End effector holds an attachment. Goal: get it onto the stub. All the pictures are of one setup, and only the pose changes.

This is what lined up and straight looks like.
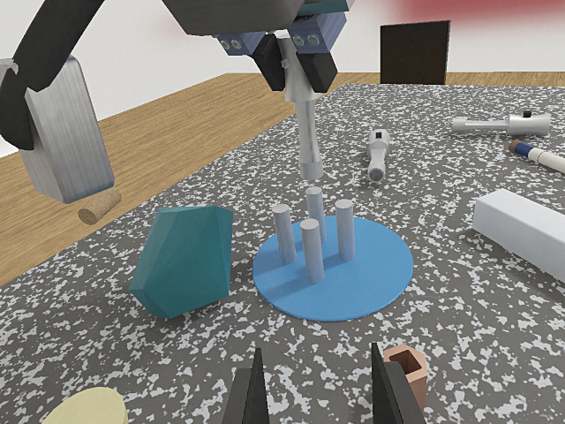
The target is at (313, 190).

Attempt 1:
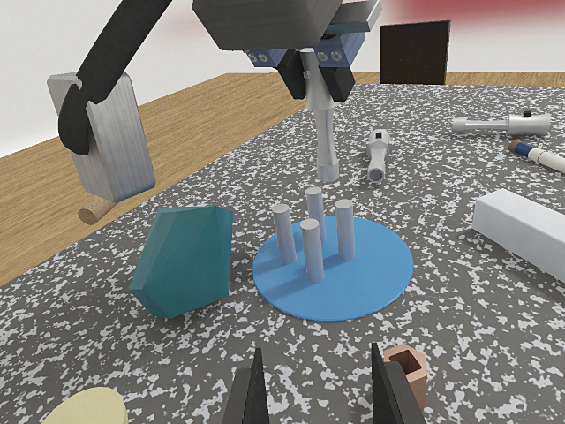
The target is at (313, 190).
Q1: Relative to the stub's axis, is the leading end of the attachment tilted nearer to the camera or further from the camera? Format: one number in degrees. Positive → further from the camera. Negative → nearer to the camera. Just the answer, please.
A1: 0

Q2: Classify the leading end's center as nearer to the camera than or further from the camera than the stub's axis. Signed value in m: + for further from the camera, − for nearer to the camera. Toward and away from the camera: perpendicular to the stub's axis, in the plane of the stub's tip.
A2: 0.0155

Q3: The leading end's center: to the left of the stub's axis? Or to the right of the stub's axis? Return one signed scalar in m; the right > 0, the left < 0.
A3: 0.0110

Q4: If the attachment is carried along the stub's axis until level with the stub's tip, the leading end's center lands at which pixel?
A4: (328, 178)

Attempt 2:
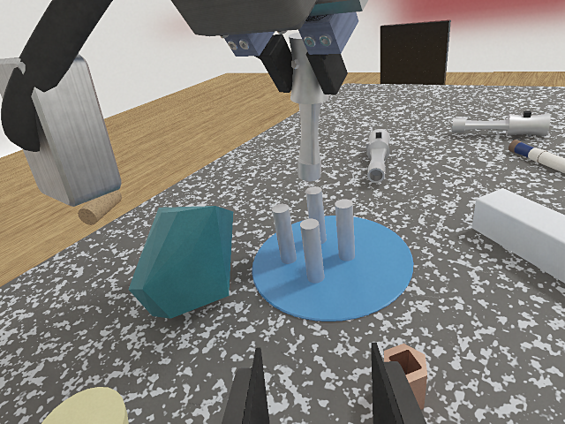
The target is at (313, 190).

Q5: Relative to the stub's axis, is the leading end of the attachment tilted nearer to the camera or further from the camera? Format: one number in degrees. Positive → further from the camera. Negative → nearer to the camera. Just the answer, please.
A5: 3

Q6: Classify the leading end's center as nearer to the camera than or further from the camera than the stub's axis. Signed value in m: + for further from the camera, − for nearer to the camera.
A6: 0.0001

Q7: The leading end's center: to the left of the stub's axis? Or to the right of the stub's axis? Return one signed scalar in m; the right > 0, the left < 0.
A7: -0.0016

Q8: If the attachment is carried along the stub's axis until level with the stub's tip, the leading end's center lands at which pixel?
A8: (311, 190)

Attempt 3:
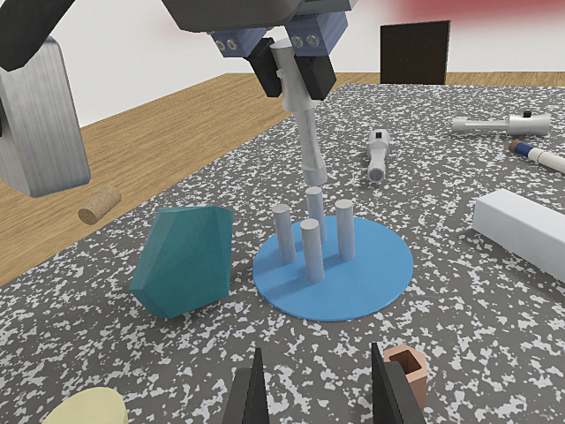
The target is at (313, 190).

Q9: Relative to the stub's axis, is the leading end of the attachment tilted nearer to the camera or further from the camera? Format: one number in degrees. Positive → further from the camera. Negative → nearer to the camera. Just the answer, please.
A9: 5

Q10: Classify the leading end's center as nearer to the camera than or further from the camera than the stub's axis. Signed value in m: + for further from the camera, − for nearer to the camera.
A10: -0.0057

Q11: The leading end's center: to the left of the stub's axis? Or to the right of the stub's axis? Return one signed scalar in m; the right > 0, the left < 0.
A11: 0.0022

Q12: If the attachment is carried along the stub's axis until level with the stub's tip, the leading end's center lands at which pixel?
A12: (317, 194)

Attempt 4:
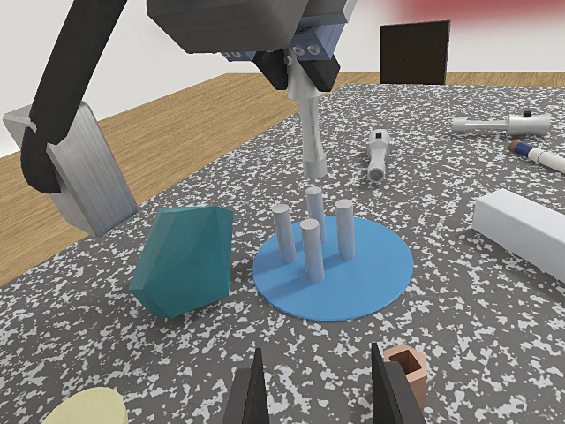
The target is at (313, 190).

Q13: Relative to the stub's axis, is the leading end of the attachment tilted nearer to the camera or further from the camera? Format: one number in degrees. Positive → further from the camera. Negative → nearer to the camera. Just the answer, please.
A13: 0

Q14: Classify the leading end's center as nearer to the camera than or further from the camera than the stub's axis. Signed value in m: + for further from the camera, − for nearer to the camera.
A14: -0.0015

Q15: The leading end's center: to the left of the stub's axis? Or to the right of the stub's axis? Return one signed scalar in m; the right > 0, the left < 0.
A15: 0.0024

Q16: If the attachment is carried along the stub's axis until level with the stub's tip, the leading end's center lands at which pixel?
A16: (317, 191)

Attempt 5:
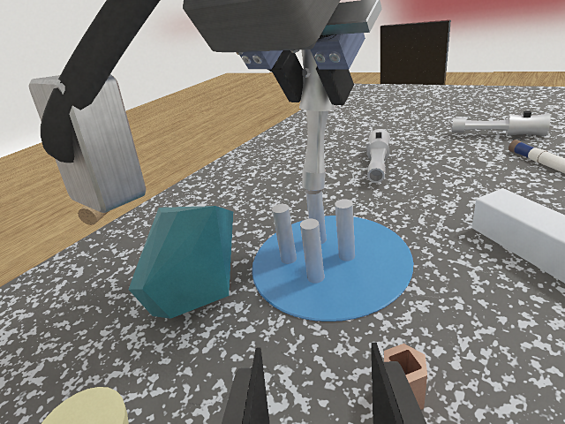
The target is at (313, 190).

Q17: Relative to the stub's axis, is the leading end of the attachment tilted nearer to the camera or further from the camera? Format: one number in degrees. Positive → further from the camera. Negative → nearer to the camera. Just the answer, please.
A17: -7

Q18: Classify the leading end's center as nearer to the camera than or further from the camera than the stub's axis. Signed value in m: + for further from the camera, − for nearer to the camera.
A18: 0.0000

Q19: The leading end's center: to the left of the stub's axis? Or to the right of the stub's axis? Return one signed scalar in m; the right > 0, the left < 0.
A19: 0.0000

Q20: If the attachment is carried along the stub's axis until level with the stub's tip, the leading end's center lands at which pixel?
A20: (313, 190)

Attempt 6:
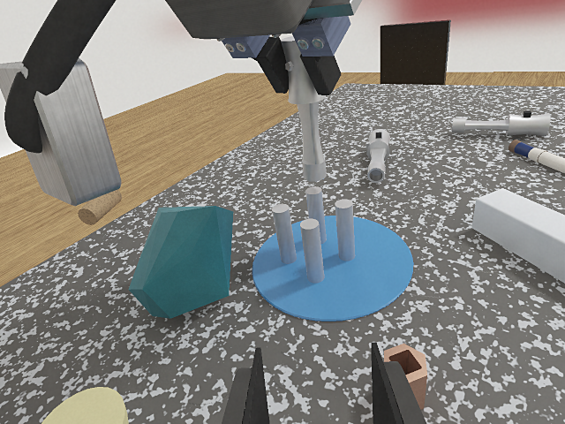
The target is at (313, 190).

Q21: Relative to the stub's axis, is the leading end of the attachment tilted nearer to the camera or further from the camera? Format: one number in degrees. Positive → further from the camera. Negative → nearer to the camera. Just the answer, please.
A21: 0

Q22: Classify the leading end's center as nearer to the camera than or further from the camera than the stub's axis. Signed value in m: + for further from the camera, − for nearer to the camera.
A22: 0.0012

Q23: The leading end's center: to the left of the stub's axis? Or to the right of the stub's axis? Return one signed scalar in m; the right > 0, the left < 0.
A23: 0.0019

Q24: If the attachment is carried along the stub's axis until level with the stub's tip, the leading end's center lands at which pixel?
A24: (316, 189)
